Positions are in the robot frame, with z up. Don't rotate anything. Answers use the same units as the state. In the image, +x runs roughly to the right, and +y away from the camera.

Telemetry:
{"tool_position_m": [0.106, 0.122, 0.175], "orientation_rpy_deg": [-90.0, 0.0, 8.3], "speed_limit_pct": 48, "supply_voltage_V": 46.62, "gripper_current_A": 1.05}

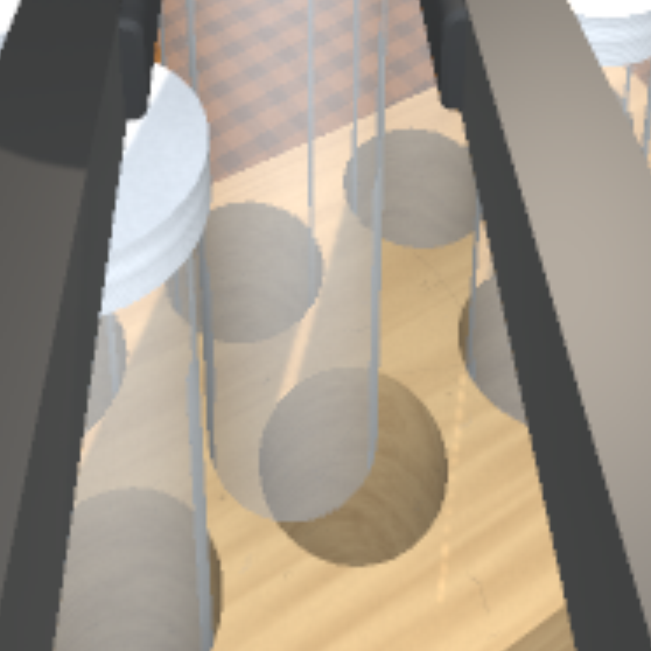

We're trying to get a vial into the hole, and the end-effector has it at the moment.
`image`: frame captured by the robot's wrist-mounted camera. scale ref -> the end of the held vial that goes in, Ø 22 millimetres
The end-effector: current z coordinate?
0.175
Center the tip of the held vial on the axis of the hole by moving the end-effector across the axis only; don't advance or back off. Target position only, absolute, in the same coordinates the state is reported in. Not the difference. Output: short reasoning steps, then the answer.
Now at [0.106, 0.122, 0.175]
Move by [0.008, 0.002, 0.000]
x: 0.106 + 0.008 = 0.114
y: 0.122 + 0.002 = 0.124
z: 0.175 + 0.000 = 0.175
Answer: [0.114, 0.124, 0.175]
